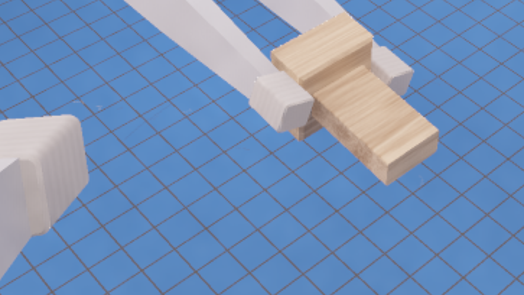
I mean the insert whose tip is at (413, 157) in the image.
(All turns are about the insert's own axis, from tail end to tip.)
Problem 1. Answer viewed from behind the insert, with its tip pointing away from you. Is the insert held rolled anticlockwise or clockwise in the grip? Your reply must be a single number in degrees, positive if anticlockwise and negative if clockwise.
-20
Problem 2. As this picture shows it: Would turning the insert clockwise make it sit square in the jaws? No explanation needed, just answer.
yes
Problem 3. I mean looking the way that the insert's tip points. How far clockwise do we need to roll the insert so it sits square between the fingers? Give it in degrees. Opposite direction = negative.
-20
